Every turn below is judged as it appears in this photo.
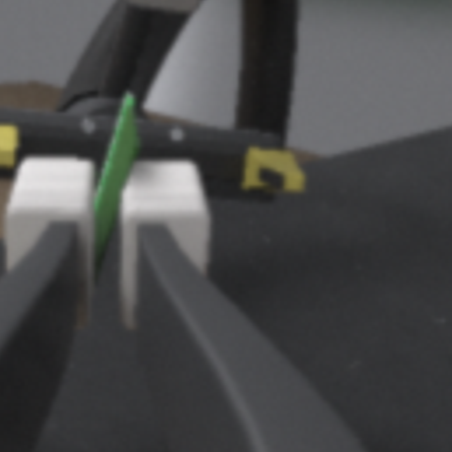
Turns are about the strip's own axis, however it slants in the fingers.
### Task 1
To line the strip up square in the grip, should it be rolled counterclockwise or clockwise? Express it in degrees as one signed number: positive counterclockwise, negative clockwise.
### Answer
15.0
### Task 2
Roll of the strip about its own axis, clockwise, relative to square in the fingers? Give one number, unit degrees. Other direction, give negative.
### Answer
15.0
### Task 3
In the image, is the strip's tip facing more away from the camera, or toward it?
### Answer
away
